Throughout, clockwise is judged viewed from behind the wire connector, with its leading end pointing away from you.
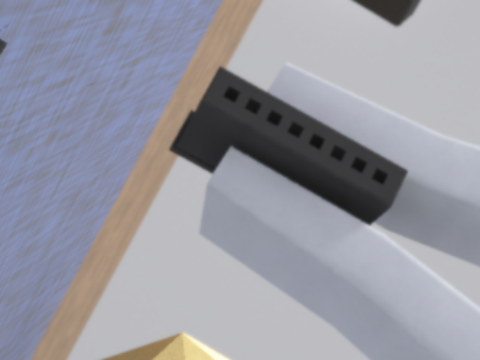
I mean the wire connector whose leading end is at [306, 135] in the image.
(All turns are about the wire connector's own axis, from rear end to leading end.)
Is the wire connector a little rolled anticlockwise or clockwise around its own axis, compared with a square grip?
clockwise
